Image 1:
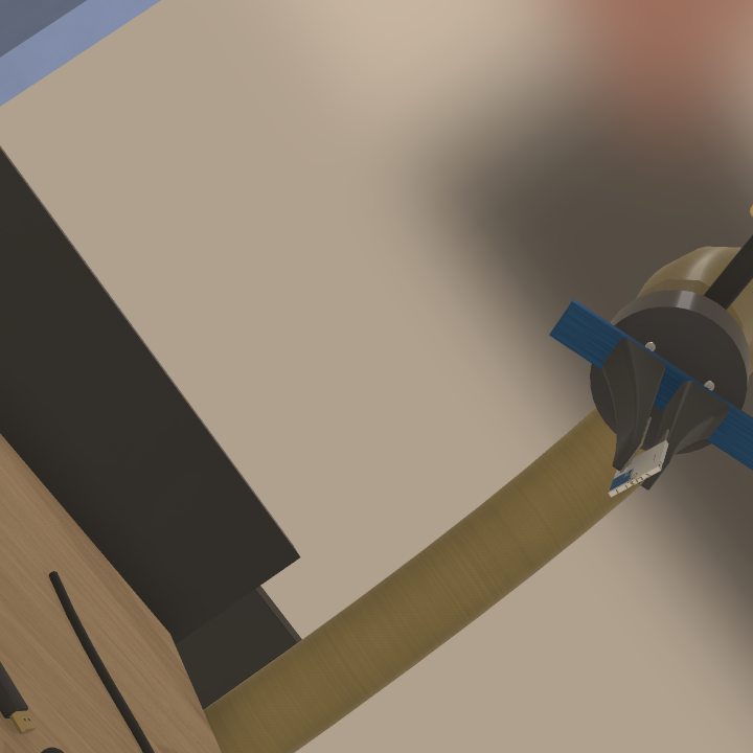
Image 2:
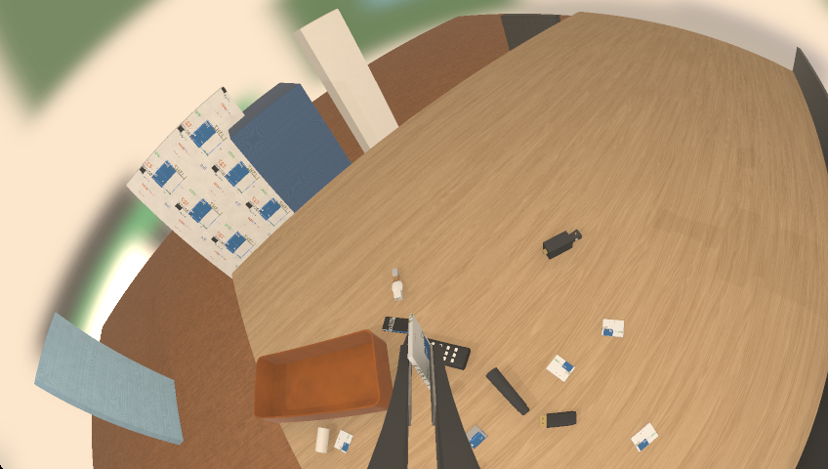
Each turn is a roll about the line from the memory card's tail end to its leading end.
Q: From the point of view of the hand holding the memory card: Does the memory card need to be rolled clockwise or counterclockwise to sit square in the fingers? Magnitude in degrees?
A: 24 deg clockwise
